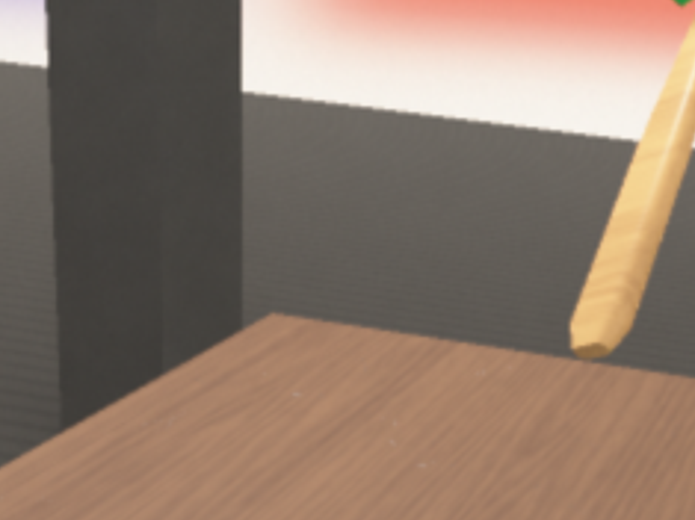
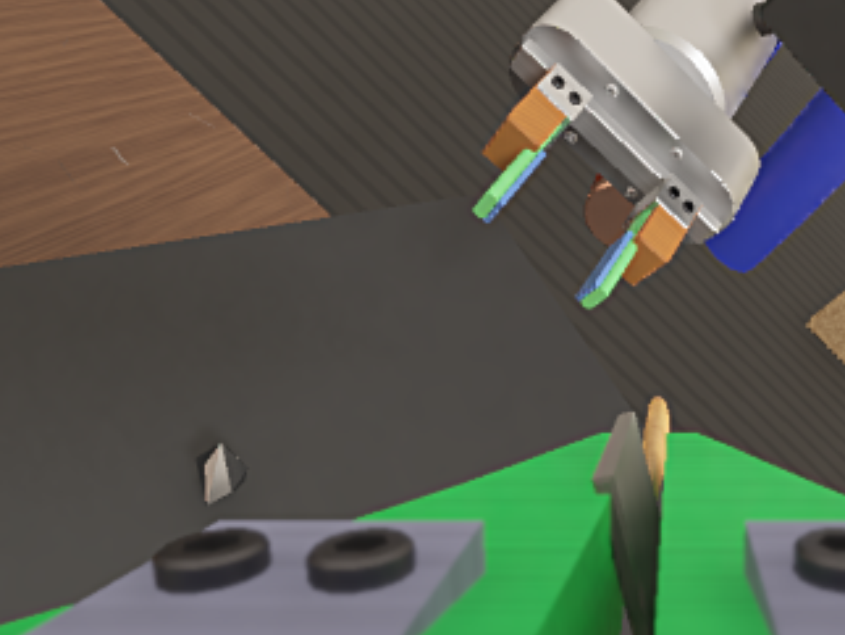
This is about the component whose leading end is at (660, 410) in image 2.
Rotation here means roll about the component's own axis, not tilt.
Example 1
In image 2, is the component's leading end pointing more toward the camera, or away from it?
away
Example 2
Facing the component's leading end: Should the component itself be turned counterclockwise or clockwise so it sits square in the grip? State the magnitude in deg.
counterclockwise, 14°
